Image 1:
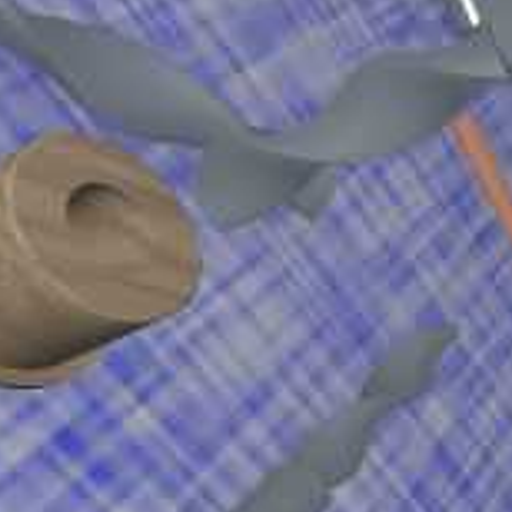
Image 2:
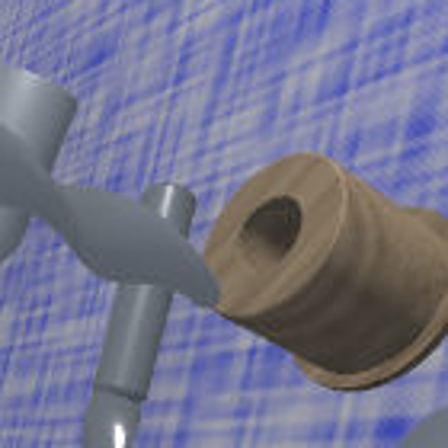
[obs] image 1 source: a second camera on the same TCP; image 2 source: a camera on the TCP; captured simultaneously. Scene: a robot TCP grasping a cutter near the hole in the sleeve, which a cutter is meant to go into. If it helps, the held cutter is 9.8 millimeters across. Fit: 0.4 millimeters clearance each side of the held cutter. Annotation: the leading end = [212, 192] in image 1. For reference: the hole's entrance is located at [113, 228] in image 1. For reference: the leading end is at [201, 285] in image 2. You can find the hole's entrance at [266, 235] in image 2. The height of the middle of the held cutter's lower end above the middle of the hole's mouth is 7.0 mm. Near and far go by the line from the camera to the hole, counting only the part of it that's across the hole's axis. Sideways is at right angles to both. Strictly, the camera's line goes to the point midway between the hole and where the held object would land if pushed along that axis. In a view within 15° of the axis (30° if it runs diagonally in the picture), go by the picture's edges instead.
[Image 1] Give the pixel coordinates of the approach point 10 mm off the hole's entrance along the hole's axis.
[168, 200]
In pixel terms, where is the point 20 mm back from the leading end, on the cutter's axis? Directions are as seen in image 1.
[328, 134]
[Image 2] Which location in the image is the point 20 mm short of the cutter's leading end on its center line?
[85, 222]
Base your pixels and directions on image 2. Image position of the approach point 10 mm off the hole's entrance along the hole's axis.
[214, 204]
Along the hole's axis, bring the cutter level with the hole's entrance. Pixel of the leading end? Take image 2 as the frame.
[237, 304]
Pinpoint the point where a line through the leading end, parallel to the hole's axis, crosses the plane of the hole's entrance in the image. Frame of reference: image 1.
[175, 211]
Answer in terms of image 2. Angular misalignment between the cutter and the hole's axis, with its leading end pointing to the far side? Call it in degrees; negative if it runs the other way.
-0.1
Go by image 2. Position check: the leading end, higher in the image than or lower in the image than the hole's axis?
Lower
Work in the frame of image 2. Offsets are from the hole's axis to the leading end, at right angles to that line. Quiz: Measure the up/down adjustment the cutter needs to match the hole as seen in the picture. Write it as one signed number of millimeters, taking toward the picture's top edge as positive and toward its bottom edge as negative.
+8.8 mm
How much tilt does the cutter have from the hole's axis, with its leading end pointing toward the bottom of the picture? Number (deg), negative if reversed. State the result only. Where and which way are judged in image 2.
0.1
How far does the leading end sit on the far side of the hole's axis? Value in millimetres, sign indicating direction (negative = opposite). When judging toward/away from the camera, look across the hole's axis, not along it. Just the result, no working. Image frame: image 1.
9.2
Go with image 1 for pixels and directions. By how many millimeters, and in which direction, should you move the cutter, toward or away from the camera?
9.2 mm toward the camera
